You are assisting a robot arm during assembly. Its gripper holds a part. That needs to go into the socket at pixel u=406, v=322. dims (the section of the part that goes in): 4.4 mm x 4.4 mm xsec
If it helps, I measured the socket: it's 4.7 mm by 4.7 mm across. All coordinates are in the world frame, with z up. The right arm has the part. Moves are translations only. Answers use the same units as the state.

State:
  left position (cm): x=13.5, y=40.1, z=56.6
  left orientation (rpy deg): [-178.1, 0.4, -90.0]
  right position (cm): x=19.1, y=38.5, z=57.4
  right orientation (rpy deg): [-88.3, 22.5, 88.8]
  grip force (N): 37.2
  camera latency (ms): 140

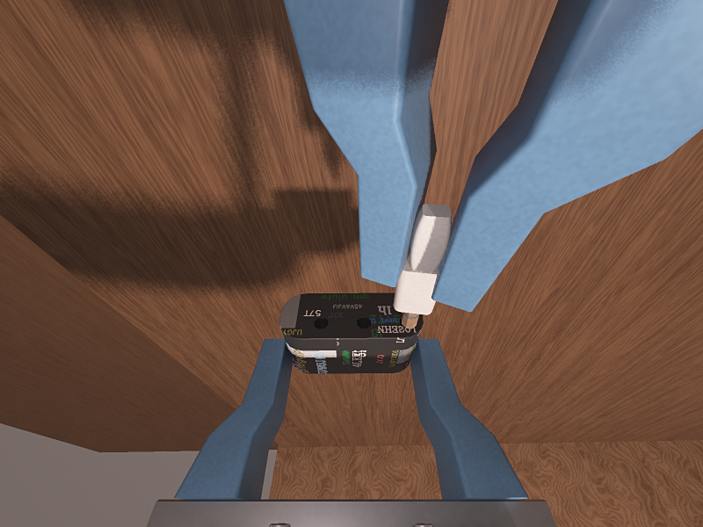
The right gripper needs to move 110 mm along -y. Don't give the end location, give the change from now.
x=0.0, y=-11.0, z=0.0
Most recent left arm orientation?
[-178.1, 0.4, -90.0]
